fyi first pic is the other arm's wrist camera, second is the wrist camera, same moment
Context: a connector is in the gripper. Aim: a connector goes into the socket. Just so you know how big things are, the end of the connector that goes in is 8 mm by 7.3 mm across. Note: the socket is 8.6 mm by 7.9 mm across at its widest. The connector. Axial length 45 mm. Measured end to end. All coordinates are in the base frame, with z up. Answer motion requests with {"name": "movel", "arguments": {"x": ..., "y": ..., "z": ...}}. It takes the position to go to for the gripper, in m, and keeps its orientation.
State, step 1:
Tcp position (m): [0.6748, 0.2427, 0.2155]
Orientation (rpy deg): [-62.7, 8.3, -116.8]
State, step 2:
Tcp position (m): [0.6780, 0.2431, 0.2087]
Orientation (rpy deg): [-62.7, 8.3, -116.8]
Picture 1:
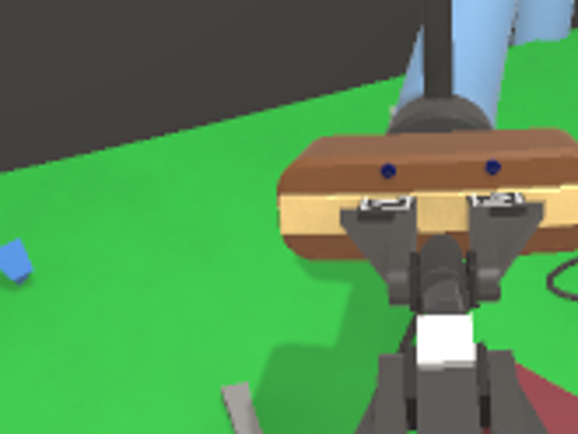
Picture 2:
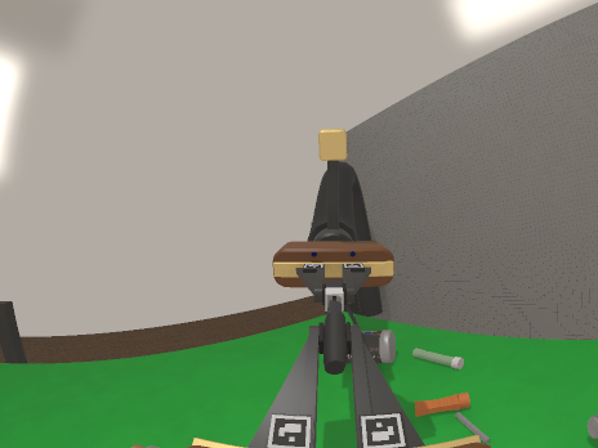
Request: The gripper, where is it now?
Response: [0.6780, 0.2431, 0.2087]
